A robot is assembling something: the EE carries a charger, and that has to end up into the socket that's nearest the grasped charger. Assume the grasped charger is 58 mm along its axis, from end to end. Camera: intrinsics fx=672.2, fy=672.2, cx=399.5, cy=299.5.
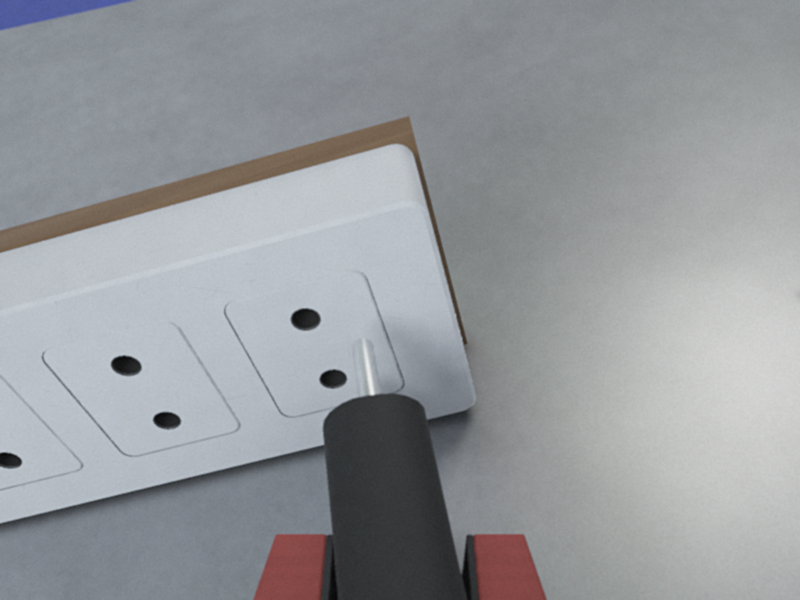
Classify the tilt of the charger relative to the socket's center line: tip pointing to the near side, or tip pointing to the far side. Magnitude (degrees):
Near side, 7 degrees

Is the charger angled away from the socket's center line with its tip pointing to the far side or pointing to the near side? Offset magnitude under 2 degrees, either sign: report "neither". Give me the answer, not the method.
Near side

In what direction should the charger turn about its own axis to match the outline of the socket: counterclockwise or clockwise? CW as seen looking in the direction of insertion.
Counterclockwise

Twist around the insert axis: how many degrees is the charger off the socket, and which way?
14°, clockwise

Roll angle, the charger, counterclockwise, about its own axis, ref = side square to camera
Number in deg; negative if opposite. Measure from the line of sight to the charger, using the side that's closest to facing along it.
-4

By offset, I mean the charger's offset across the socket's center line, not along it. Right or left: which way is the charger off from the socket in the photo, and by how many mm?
Right, 9 mm

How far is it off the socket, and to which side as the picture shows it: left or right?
9 mm to the right

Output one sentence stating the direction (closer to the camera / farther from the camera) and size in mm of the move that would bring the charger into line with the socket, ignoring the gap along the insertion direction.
Move it 2 mm farther from the camera.

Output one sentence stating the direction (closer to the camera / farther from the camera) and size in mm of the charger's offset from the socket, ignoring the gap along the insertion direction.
The charger is 2 mm closer to the camera.

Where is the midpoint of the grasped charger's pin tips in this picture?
(363, 373)

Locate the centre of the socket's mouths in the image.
(320, 350)

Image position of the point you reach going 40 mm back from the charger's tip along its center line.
(391, 561)

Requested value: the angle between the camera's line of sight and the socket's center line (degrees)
43 degrees

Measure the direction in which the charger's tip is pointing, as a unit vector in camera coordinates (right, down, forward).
[-0.16, -0.72, 0.68]

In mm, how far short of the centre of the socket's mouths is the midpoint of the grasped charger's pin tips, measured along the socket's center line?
9 mm

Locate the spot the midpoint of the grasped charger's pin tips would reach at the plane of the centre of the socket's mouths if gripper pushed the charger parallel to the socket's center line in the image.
(360, 342)

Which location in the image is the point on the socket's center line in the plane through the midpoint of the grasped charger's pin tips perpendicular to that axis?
(320, 381)

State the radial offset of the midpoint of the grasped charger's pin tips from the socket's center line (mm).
9 mm
